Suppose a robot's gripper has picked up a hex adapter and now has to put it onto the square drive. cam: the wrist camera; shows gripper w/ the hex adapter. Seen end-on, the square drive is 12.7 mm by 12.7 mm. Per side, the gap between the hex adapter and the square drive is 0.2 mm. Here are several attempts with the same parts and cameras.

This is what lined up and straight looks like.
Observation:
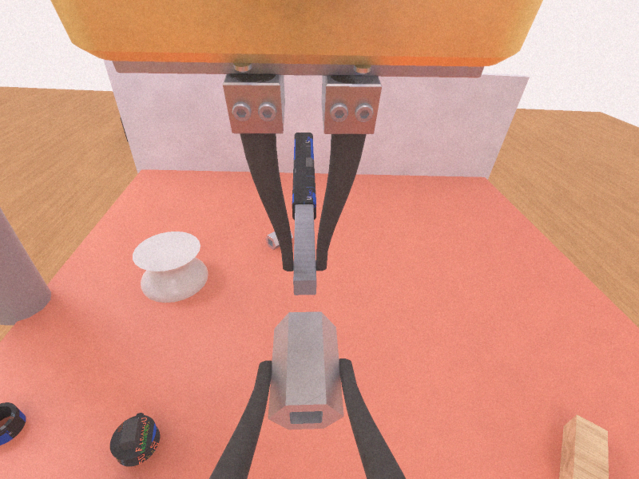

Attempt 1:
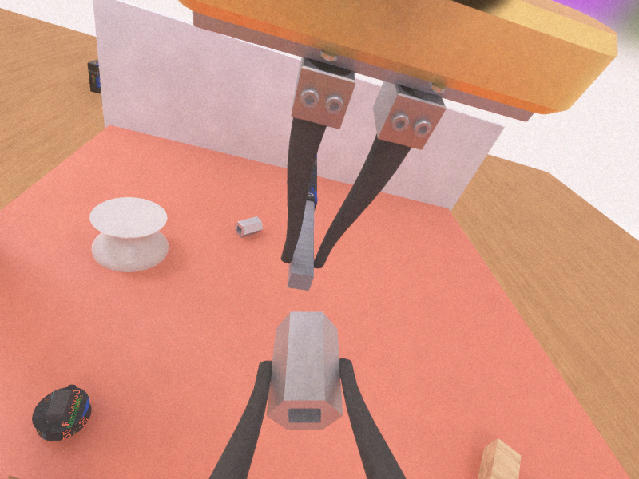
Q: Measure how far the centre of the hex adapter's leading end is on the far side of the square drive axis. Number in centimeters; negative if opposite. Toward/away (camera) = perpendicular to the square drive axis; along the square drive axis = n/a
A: 0.3
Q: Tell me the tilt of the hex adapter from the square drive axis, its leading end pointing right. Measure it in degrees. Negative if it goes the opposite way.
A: 0

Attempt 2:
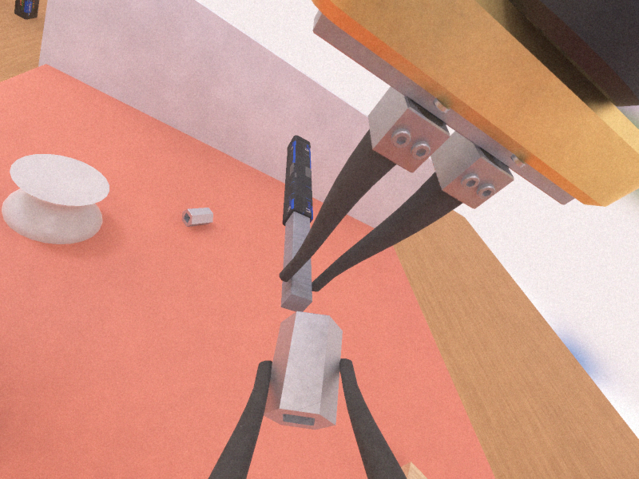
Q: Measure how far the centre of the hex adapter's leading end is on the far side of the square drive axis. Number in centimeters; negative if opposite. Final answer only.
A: -0.1
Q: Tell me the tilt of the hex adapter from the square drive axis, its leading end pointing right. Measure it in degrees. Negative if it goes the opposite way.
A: 9

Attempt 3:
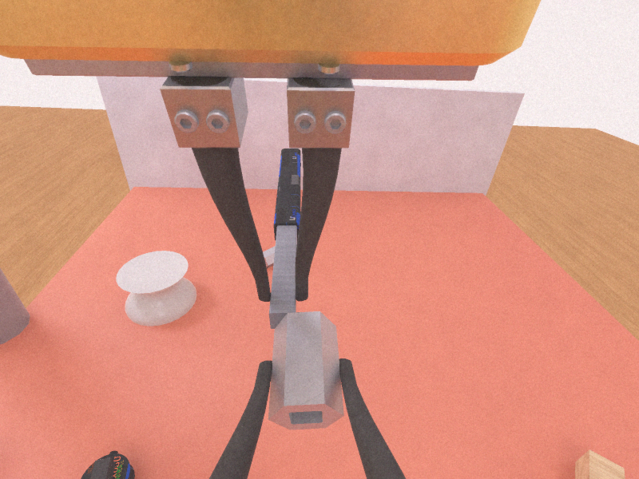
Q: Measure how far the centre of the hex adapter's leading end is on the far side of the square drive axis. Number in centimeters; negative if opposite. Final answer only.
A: 0.4
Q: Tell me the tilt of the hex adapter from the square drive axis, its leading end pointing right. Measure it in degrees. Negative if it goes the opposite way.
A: 0

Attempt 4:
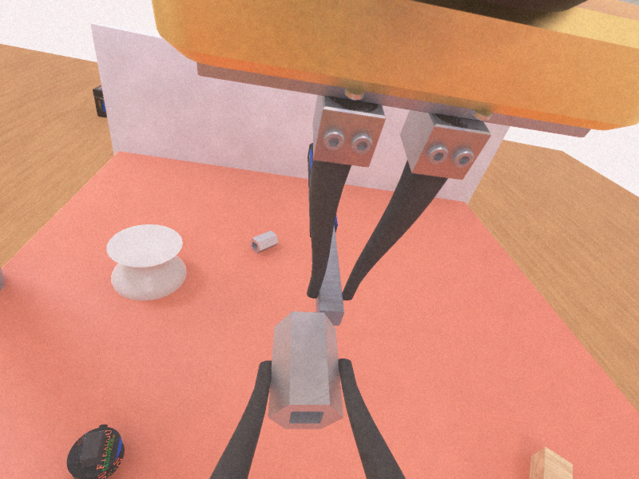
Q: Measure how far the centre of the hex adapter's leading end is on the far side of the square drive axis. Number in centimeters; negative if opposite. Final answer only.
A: -0.3
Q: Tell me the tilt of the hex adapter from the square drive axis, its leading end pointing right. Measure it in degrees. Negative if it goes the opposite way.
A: 0

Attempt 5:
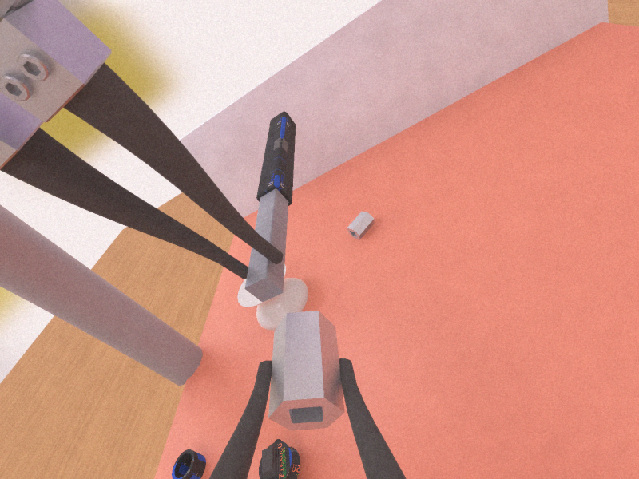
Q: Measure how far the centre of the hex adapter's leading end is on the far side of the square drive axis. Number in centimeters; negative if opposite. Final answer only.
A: 2.5
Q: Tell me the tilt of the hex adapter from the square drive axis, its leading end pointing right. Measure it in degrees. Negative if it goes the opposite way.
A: -1

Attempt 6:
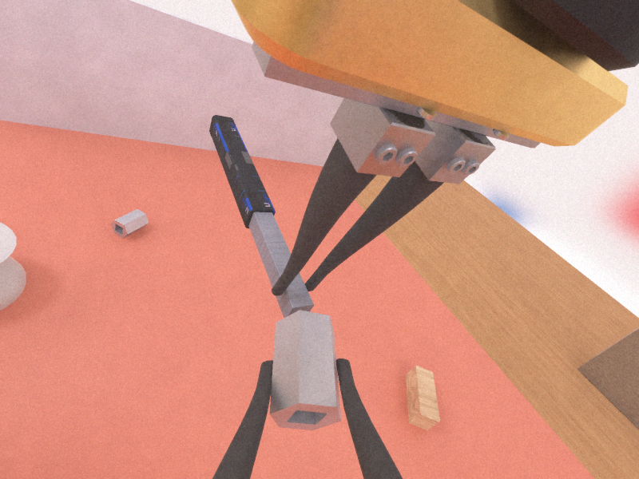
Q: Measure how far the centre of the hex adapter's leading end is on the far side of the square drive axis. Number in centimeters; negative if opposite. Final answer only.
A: 0.0
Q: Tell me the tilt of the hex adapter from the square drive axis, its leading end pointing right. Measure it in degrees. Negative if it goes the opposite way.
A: 19

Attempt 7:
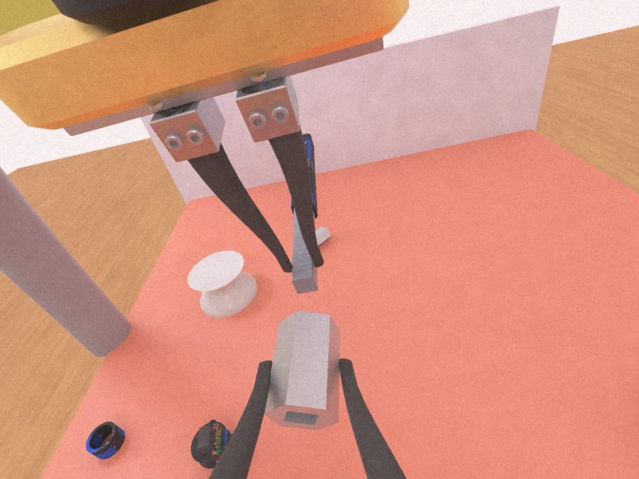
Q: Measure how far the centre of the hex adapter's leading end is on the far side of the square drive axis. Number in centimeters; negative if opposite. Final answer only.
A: -0.5
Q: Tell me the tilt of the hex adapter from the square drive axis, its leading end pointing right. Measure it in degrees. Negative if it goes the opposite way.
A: 6
